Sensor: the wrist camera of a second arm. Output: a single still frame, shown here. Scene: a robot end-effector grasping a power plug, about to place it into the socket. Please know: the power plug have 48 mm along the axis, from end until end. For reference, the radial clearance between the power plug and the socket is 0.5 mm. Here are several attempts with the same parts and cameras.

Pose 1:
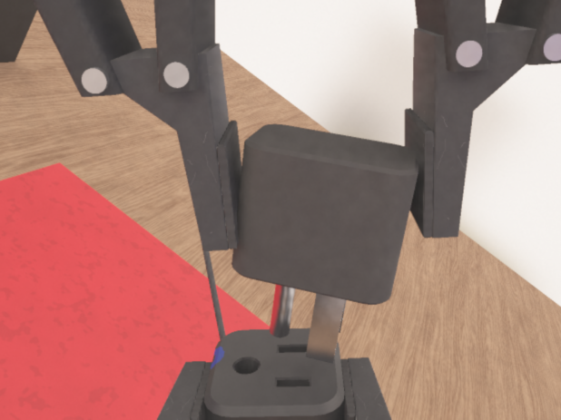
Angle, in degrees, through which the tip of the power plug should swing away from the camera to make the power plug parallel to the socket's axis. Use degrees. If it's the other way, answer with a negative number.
-1
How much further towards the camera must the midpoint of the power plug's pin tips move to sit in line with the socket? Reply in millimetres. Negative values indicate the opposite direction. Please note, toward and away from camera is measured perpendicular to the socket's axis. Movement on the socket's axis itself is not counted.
3
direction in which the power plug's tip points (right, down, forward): [-0.12, 0.93, 0.35]
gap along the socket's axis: 4 mm

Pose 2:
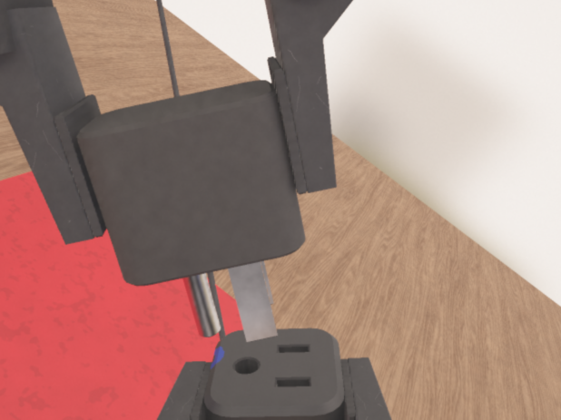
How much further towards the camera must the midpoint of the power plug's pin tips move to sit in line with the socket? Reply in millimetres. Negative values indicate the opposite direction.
-8
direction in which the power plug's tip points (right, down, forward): [0.19, 0.92, 0.35]
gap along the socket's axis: 16 mm

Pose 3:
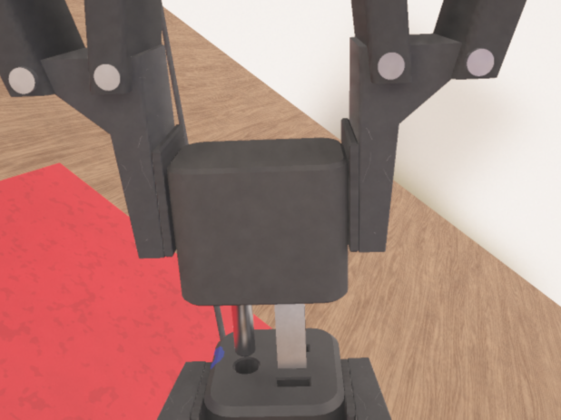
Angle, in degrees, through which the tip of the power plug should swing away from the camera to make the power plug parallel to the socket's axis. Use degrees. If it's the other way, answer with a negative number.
0
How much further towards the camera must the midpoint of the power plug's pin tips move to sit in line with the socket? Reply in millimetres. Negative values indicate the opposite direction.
0
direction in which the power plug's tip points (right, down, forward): [0.04, 0.94, 0.35]
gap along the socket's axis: 4 mm

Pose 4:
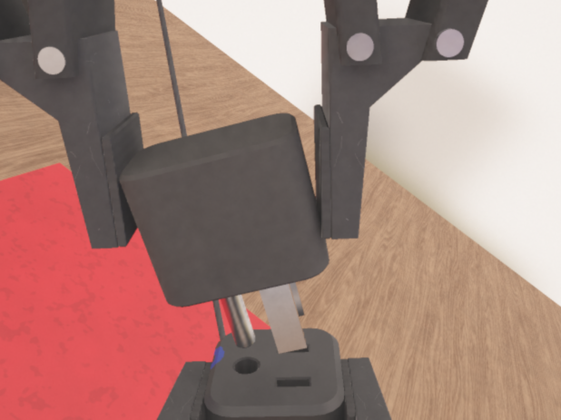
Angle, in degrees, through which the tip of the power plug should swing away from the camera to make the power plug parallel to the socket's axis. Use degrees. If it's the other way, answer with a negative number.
-1
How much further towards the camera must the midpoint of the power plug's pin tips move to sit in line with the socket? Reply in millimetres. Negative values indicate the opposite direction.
0
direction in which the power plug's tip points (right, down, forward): [0.25, 0.90, 0.37]
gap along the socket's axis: 8 mm

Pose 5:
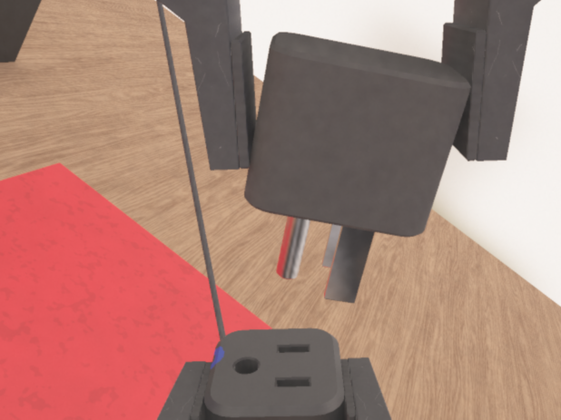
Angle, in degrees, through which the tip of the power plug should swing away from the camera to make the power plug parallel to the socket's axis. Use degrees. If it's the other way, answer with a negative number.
-4
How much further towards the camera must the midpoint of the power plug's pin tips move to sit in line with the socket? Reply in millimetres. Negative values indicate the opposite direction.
-4
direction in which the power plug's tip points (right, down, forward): [-0.18, 0.89, 0.41]
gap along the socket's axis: 24 mm

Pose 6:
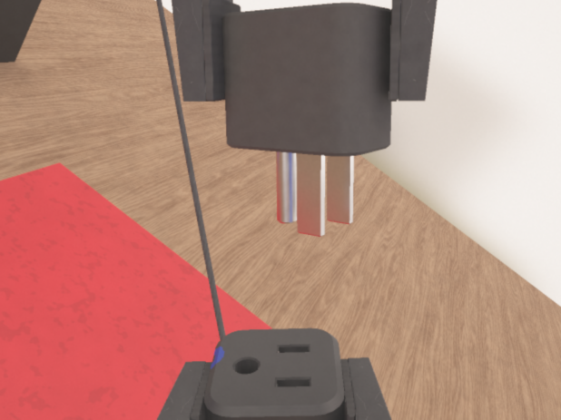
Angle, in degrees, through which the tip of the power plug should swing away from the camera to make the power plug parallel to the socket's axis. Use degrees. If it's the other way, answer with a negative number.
8
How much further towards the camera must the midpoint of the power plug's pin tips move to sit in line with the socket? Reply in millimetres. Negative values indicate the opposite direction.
12
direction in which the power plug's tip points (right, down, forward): [0.01, 0.98, 0.22]
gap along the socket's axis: 30 mm

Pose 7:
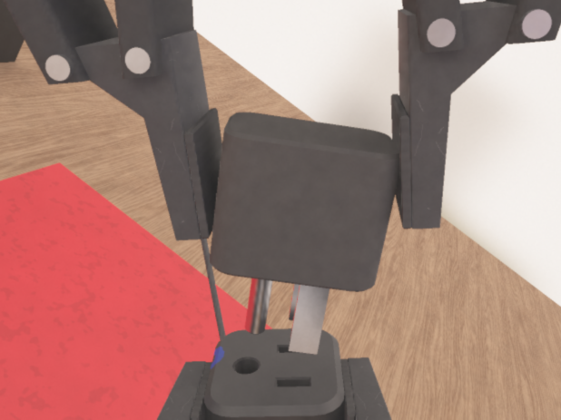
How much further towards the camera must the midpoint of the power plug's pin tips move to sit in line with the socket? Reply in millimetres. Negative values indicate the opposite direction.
1
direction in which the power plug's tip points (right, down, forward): [-0.15, 0.93, 0.34]
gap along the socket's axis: 8 mm

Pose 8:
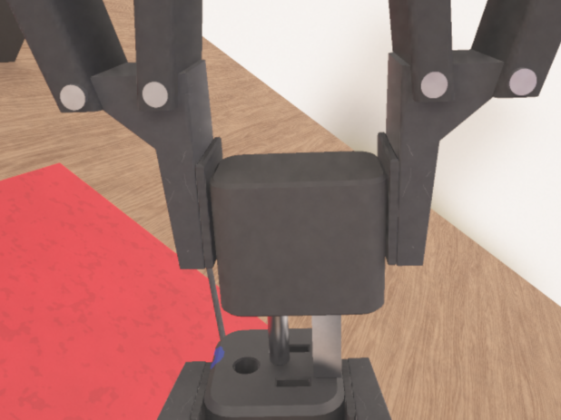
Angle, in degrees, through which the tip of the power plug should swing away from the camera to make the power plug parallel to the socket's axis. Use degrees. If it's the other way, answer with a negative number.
0
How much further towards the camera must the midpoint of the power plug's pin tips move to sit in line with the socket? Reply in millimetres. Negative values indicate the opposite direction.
1
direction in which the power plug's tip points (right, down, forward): [0.04, 0.94, 0.35]
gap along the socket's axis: 0 mm
